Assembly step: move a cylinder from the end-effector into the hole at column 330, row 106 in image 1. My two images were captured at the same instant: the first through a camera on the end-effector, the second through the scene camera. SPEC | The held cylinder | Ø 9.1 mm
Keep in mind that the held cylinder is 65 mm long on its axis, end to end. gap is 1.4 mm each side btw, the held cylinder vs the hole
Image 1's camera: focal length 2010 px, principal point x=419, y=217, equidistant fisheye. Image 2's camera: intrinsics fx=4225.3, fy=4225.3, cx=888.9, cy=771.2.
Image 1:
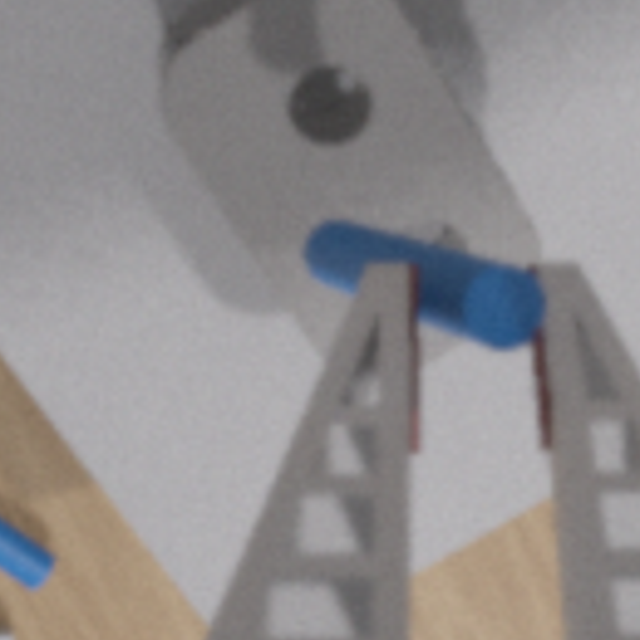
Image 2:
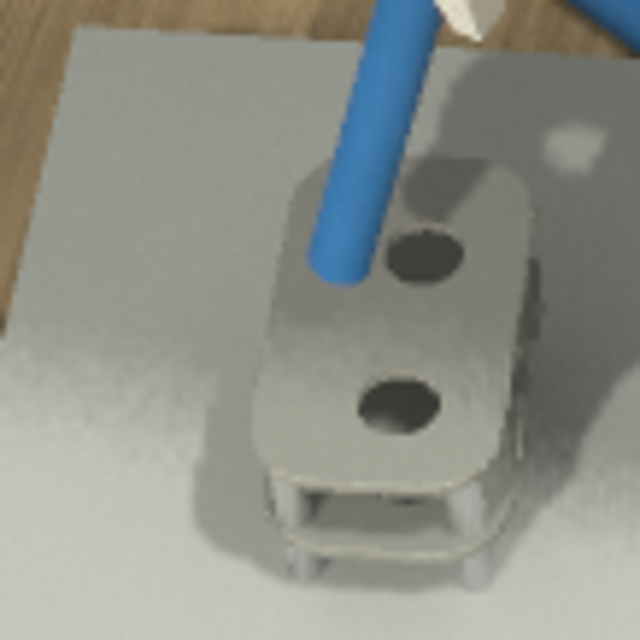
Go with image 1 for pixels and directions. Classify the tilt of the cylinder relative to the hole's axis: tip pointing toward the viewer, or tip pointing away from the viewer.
Away

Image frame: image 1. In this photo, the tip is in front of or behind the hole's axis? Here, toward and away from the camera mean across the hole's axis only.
Behind

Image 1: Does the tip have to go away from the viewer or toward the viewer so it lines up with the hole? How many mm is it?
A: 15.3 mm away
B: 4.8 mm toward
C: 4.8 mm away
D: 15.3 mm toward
D

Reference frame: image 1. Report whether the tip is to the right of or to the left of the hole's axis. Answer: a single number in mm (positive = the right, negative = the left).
-5.2

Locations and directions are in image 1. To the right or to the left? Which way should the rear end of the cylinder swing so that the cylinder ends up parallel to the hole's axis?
Left

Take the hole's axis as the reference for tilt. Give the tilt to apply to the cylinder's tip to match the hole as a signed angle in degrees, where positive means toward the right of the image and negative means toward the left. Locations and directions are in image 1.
+14°
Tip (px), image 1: x=336, y=252
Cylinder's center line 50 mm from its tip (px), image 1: x=458, y=292
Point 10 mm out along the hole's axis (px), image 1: x=338, y=127
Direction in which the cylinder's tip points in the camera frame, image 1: [-0.31, -0.07, 0.95]
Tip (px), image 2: x=338, y=261
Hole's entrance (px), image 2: x=424, y=253
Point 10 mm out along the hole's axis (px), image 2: x=417, y=208
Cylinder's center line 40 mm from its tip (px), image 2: x=397, y=54
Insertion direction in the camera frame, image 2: [0.00, 0.53, 0.85]
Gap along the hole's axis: 14.0 mm
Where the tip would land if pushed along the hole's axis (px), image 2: x=349, y=323
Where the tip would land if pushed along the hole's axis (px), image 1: x=326, y=216
